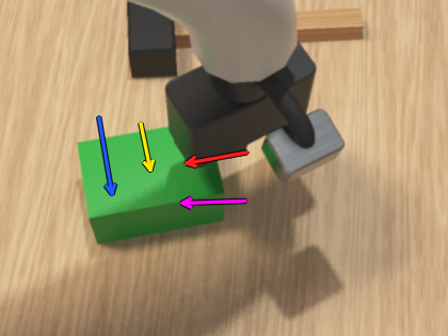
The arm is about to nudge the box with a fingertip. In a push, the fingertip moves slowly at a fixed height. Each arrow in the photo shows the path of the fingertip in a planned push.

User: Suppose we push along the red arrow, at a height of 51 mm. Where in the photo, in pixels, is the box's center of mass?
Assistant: (152, 182)

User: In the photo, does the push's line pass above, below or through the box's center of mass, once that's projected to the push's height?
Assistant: Through it

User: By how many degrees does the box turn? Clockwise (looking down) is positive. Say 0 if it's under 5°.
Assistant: 0
